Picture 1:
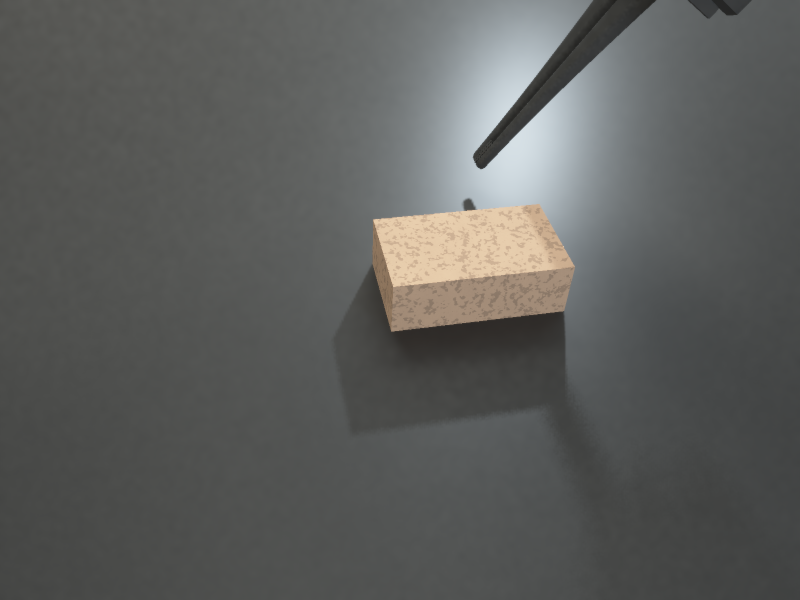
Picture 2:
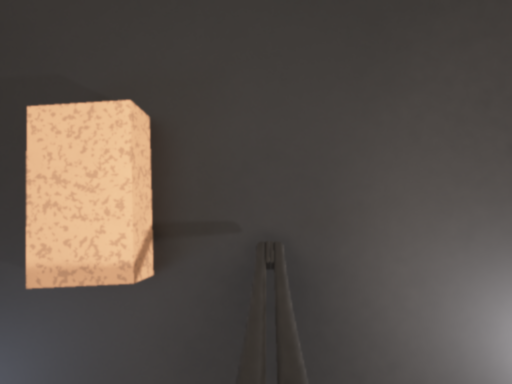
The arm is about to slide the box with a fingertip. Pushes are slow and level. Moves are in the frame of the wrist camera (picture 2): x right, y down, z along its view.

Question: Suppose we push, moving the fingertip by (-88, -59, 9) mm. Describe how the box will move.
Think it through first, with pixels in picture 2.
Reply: The push goes from (269, 244) to (86, 119).
In picture 2, it goes mostly left.
The center of mass is at (93, 195).
The push's line passes above the center of mass.
Pushing left, above the center of mass, turns it counterclockwise.
Answer: It slides, and turns counterclockwise by about 35° (seen from above).
